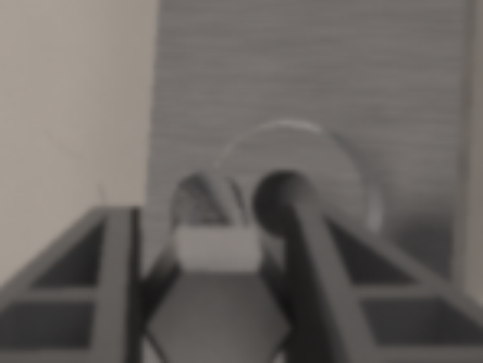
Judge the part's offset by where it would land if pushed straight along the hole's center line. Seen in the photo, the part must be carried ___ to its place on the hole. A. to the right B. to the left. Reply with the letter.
A
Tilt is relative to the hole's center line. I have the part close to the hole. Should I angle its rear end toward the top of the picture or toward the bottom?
Top
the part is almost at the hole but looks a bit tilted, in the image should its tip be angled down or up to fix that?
its tip should be angled down.
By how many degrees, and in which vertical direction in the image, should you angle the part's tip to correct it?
22° down
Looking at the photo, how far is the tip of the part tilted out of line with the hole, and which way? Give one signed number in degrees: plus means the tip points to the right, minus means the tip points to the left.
-16°
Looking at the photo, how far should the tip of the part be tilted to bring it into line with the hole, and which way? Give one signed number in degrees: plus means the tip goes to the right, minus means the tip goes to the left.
16°
